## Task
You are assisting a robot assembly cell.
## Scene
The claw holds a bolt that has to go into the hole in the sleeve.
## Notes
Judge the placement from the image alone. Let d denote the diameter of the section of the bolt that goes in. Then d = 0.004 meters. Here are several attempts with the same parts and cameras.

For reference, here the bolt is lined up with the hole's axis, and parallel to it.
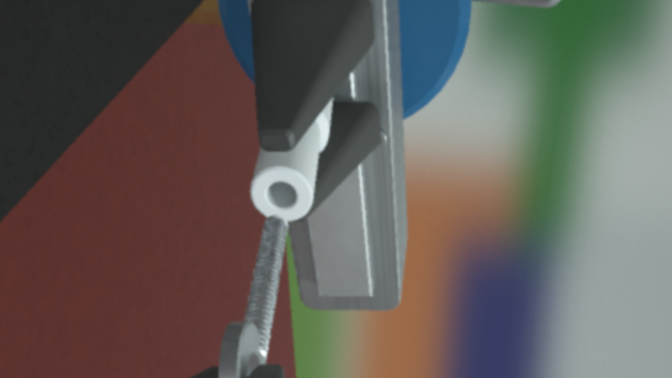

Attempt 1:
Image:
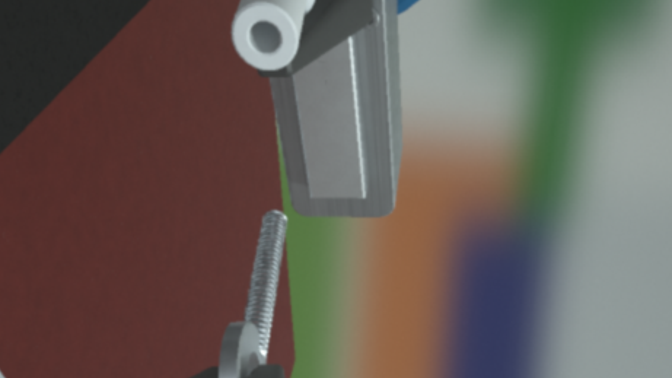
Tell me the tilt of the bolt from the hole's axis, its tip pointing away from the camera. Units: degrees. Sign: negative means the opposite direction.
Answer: 0
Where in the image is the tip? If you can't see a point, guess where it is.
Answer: (275, 219)
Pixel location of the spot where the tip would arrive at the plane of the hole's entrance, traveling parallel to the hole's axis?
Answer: (286, 153)

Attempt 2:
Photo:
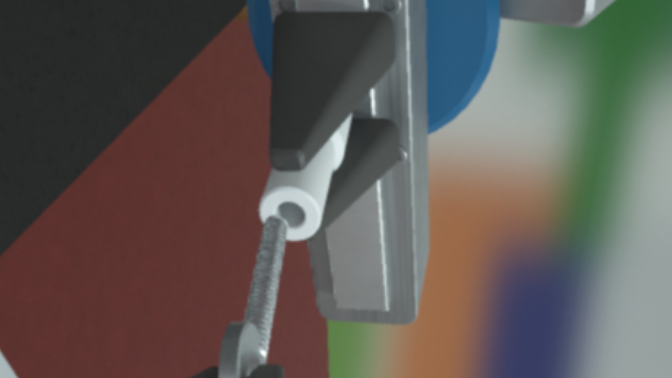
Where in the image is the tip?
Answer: (276, 224)
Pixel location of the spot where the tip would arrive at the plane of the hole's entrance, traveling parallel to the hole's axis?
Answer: (282, 202)

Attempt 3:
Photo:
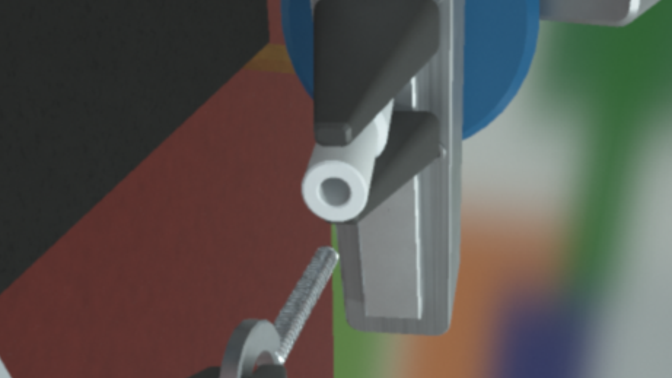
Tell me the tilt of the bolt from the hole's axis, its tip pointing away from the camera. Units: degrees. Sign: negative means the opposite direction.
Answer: 3
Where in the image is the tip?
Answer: (327, 256)
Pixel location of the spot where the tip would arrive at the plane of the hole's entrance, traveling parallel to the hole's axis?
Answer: (329, 246)

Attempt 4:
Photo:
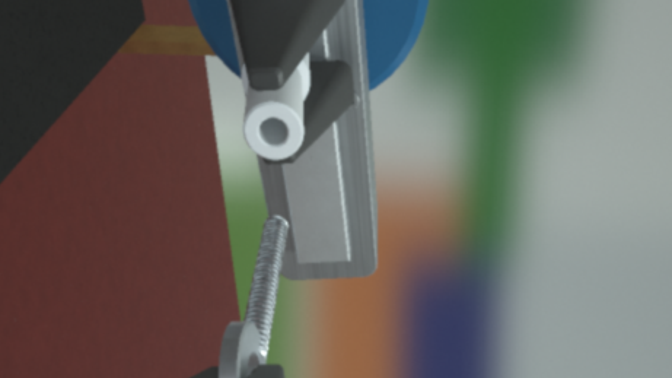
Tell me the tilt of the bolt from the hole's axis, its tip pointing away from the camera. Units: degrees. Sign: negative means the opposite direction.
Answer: -3
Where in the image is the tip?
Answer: (276, 224)
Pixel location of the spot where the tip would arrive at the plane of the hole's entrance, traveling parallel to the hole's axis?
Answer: (278, 165)

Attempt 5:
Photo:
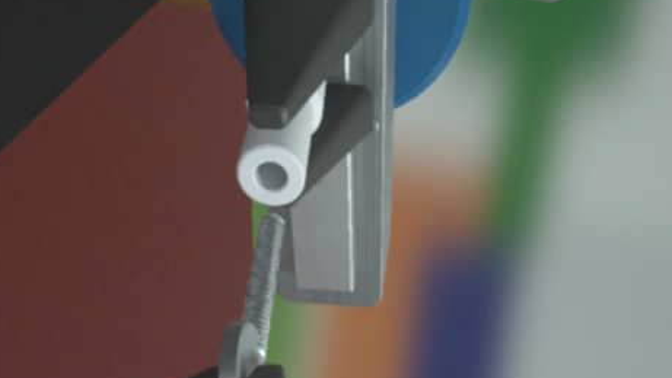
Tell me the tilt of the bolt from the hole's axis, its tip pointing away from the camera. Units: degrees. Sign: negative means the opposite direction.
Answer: 0
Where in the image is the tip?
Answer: (272, 223)
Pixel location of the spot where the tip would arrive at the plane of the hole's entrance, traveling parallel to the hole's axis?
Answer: (273, 213)

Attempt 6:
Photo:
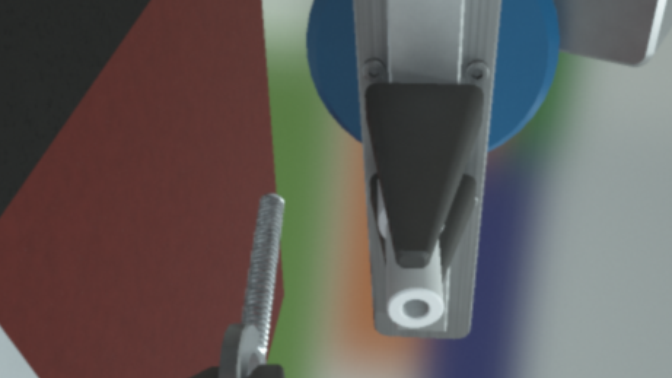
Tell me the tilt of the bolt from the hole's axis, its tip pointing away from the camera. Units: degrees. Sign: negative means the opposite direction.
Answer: 0
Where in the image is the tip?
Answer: (272, 202)
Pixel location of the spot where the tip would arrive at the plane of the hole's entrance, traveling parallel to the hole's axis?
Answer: (272, 200)

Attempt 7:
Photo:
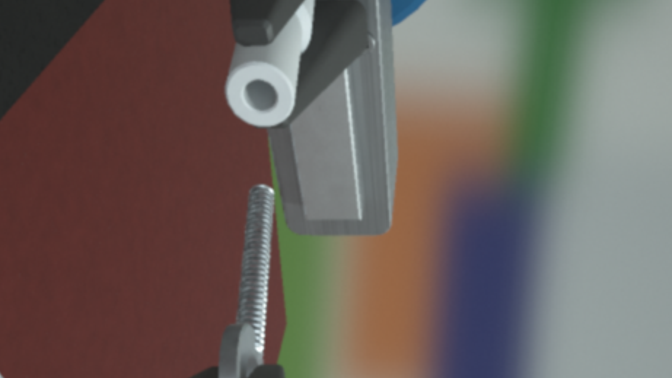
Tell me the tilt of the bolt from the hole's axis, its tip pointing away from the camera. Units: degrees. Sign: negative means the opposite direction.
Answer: -5
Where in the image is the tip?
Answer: (261, 193)
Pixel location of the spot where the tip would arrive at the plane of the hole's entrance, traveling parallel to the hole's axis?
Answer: (267, 152)
